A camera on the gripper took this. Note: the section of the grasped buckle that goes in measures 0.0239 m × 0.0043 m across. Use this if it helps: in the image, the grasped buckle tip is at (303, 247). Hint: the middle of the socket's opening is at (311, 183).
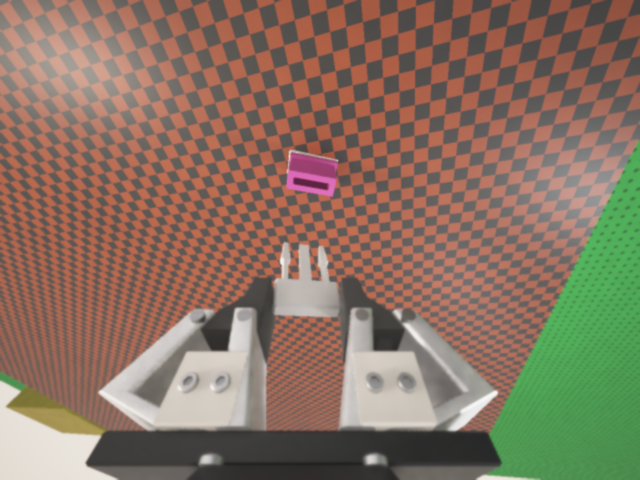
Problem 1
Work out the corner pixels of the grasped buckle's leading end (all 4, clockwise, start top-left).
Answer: (284, 242), (323, 246), (321, 252), (283, 248)

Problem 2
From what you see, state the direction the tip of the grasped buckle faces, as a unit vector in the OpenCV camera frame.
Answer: [-0.10, -0.59, 0.80]

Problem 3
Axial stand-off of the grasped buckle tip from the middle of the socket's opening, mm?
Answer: 49.0 mm

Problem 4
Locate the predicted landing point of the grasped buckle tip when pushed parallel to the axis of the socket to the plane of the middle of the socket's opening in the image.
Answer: (307, 205)

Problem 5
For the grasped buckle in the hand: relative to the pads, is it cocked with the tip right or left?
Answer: left

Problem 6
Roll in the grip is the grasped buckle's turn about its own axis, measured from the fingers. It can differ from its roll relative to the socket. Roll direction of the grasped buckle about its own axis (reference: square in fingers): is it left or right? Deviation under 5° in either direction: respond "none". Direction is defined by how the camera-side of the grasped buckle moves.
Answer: right

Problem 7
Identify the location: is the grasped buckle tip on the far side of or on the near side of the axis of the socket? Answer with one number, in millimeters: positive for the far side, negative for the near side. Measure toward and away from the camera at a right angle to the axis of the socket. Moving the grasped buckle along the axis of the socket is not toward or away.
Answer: +16.8

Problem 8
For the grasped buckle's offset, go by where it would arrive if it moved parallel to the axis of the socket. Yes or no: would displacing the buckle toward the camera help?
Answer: Yes
